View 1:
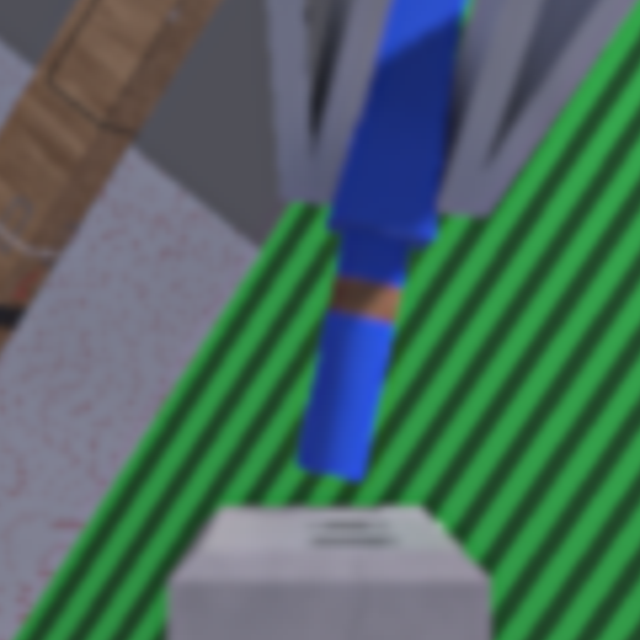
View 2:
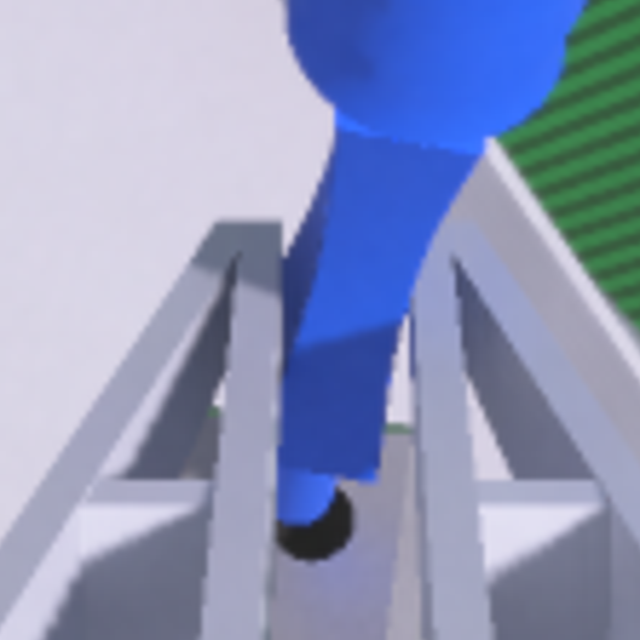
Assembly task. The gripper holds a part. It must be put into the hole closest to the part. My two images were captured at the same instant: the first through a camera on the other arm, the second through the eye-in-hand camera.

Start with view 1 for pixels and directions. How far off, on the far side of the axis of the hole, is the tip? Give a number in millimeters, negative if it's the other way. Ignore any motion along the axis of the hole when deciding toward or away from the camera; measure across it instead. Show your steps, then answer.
View 1: tip at (328, 473), hole at (343, 511)
View 2: tip at (294, 489), hole at (312, 520)
Let g be the gap along the axis, d the offset away from view 1's camera, and s the offset to the right in view 1
s ≈ -0.8 mm
In view 1 it looks 2.1 mm out along the axis: 1.0 g + 0.05 d = 2.1
In view 2 it looks 1.7 mm out along the axis: 0.43 g + 0.85 d - 0.29 s = 1.7
Solving: g = 2.1 mm, d = 0.7 mm
Answer: +0.7

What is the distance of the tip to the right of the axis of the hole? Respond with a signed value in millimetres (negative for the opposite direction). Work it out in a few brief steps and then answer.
Tip at (328, 473), hole at (343, 511)
Gap along the axis ≈ 2.1 mm
Pushed straight in, it lands at (328, 510)
Its miss has a component of 14.8 px to the left
Scale that way ≈ 18.04 px/mm
Offset = 14.8 / 18.04 = 0.8 mm
Answer: -0.8

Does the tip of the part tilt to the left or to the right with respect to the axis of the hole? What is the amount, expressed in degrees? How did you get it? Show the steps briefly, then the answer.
Tip at (328, 473)
20 mm back along its center line: (400, 123)
If it were straight, that would be at (327, 115)
The difference has a component of 73.1 px to the right
At about 17.84 px/mm, that's 73.1 / 17.84 = 4.1 mm
Its back end leans asin(4.1 / 20) = 12° that way, so its tip points to the left
Answer: 12° left
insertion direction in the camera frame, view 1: [0.00, 1.00, -0.06]
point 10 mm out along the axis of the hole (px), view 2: (295, 429)
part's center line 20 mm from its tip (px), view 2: (348, 298)
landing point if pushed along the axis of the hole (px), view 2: (298, 507)

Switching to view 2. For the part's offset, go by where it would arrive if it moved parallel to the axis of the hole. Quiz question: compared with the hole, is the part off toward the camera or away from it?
Away from it

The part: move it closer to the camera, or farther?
Closer
